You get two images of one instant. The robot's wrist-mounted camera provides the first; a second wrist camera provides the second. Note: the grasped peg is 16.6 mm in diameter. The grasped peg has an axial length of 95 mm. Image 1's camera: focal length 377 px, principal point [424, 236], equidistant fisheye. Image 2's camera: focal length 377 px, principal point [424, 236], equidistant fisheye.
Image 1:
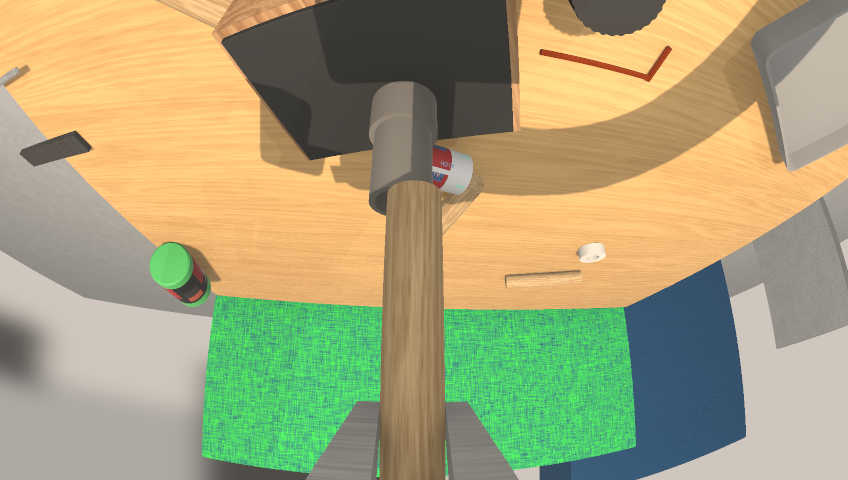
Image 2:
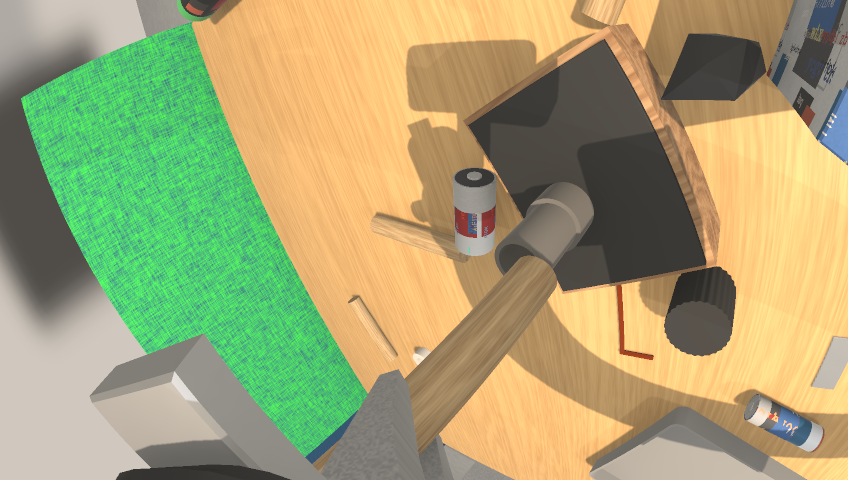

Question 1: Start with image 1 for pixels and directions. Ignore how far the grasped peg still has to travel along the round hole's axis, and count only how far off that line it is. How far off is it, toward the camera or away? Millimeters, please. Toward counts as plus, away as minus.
+6 mm
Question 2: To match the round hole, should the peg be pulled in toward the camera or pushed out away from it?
Pushed out
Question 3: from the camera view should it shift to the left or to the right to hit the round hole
to the left
